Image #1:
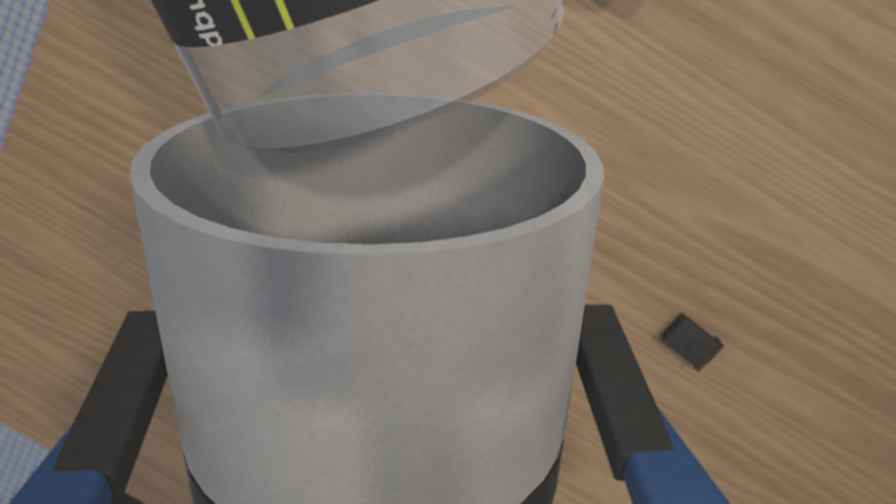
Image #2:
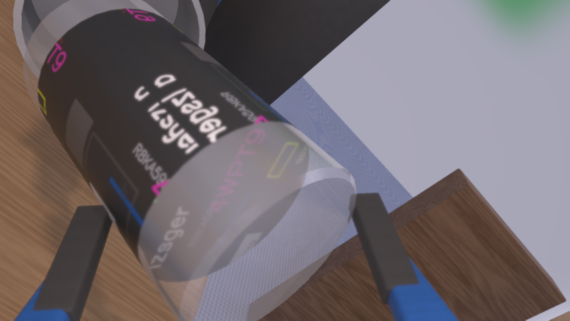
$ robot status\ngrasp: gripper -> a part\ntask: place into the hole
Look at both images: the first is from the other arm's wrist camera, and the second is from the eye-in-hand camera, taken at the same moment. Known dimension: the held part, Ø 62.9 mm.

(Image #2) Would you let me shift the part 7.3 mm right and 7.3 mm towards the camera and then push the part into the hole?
Not yet. Swing the part's back end 19° left and 6° towards the camera, pivoting on its leading end. Then make that move, and push it straight in.
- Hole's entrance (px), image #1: (375, 149)
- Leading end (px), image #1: (390, 70)
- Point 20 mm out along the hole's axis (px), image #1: (373, 29)
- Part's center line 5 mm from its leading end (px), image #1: (381, 43)
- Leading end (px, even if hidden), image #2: (104, 64)
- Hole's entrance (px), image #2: (117, 36)
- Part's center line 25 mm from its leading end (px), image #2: (131, 94)
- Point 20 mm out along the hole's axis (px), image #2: (122, 55)
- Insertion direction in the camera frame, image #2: [-0.37, -0.59, 0.72]
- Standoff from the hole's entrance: 11.4 mm
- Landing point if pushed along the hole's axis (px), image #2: (103, 53)
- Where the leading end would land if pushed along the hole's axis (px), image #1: (390, 132)

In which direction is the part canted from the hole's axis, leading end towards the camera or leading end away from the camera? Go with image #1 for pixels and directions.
Away

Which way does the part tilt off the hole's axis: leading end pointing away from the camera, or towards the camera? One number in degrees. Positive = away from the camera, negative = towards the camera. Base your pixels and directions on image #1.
4
